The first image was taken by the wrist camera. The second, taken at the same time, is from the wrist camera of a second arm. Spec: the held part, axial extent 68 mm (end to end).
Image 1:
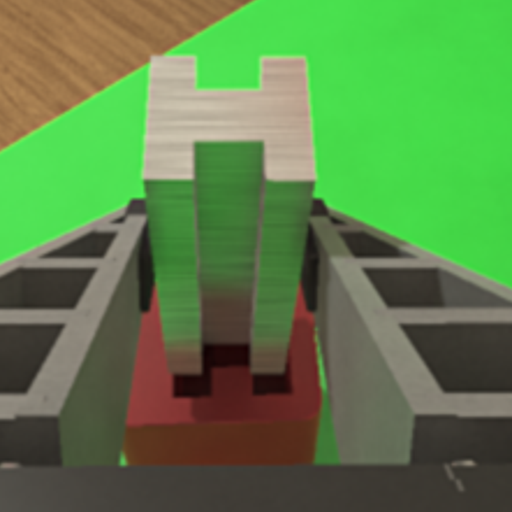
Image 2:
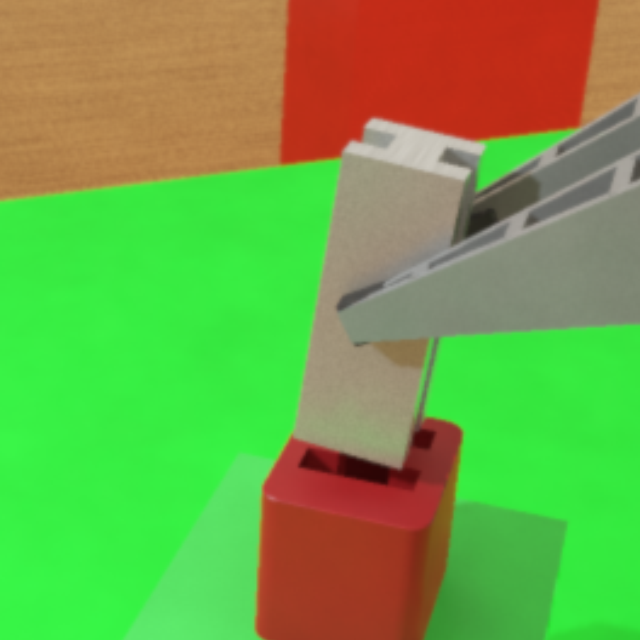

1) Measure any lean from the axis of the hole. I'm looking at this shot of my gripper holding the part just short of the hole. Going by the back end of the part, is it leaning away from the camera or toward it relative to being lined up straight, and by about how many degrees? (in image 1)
Toward the camera, 5°

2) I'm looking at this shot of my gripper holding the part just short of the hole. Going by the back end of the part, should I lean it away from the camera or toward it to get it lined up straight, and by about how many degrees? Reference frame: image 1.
Away from the camera, 5°

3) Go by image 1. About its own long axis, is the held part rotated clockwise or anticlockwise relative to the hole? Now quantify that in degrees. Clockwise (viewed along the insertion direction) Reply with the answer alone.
1° clockwise

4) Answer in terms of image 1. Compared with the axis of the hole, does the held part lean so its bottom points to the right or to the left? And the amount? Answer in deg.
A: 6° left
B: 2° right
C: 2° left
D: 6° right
C

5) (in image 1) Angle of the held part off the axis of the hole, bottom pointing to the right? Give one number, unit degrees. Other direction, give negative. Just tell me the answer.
-2

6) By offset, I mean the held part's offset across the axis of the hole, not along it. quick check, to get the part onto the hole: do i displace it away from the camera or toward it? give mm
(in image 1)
toward the camera, 2.2 mm

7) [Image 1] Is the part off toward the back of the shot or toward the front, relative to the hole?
Toward the back

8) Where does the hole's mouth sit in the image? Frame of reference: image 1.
(231, 343)

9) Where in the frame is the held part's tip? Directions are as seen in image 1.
(225, 322)

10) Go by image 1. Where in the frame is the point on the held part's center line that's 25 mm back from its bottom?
(226, 263)

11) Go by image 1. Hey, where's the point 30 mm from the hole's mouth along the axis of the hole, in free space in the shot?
(227, 265)

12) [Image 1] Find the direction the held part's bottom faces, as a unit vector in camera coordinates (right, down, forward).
[-0.02, 0.54, 0.84]

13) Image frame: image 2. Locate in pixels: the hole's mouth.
(368, 448)

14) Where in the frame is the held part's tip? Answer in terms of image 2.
(360, 427)

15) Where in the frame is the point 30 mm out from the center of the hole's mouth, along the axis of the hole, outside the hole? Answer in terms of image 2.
(379, 334)

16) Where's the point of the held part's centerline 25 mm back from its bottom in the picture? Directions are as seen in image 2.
(379, 331)

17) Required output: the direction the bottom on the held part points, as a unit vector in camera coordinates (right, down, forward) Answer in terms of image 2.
[-0.14, 0.88, 0.45]

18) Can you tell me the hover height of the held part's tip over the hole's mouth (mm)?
5.8

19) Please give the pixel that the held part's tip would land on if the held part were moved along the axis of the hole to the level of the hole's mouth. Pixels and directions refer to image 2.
(358, 449)

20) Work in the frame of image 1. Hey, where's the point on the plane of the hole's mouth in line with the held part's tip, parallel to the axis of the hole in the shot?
(226, 335)
